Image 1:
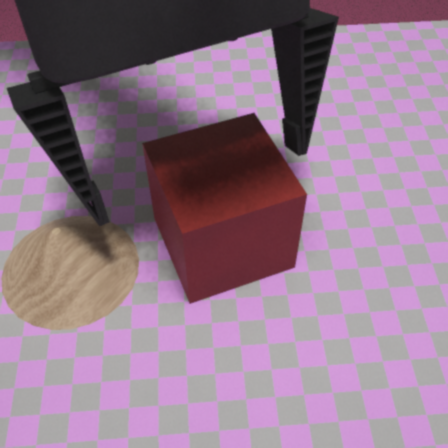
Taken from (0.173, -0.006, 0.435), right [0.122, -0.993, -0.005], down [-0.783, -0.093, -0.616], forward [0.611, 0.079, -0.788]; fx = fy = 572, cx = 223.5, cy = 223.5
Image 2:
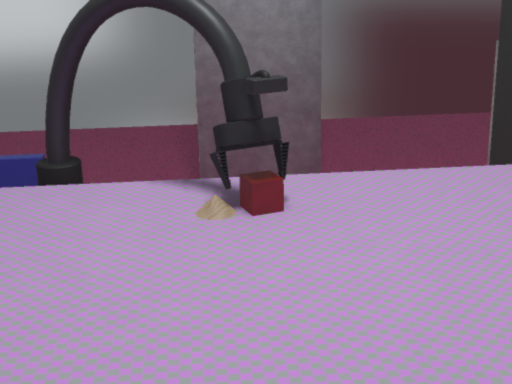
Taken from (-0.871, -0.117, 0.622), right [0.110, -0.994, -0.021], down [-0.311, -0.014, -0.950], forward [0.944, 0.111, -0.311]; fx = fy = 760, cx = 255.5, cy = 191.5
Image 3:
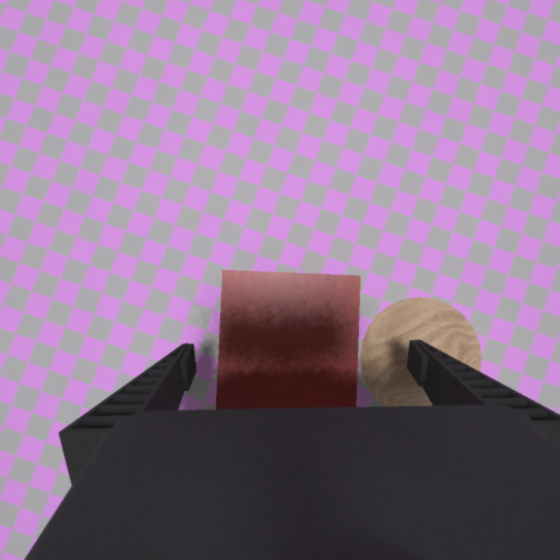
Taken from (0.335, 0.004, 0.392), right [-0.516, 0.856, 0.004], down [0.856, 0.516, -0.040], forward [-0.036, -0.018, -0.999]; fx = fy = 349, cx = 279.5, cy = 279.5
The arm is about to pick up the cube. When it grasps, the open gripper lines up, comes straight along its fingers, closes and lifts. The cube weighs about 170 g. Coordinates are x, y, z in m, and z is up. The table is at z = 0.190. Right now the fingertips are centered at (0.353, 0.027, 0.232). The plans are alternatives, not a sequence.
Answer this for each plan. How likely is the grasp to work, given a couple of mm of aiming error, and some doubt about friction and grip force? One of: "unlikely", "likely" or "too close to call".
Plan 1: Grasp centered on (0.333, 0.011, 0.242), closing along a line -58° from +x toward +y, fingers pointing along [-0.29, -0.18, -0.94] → likely
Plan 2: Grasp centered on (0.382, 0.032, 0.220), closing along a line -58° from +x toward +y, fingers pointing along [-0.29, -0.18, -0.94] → unlikely
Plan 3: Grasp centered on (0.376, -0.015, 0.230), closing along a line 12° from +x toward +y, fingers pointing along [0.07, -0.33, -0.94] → unlikely
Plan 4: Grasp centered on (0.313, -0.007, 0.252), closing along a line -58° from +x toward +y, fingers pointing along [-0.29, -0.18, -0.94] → unlikely
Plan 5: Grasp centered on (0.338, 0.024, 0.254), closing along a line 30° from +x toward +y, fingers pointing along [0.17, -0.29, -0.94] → unlikely
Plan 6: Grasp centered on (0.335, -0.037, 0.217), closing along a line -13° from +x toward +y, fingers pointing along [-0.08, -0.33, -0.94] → unlikely
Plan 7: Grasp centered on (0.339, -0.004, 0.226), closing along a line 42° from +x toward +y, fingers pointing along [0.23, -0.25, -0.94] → unlikely
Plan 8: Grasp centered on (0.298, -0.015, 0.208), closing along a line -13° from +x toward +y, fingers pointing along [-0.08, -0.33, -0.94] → unlikely
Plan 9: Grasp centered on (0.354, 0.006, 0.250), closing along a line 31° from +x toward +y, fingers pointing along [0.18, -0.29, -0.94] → too close to call
